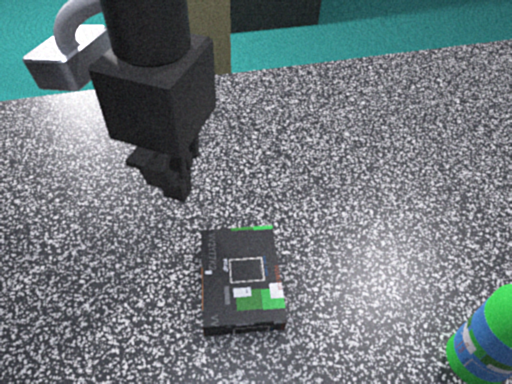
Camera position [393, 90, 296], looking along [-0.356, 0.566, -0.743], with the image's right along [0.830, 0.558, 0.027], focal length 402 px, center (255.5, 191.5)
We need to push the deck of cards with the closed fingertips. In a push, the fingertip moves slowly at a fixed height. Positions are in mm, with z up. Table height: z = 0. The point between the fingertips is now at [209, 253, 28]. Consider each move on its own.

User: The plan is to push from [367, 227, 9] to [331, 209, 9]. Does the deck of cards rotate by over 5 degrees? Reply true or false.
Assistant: true

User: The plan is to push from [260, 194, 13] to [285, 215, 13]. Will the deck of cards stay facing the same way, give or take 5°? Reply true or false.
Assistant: true

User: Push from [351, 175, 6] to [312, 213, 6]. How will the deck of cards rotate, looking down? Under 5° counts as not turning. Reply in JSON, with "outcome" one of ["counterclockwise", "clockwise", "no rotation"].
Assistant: {"outcome": "no rotation"}

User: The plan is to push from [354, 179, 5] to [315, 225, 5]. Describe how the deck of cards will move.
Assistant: It slides, and turns counterclockwise by about 15° (seen from above).

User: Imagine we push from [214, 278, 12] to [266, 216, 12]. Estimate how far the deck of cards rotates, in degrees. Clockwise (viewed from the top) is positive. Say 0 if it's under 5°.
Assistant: -28

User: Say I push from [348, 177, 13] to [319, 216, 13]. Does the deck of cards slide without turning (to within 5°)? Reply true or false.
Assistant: false
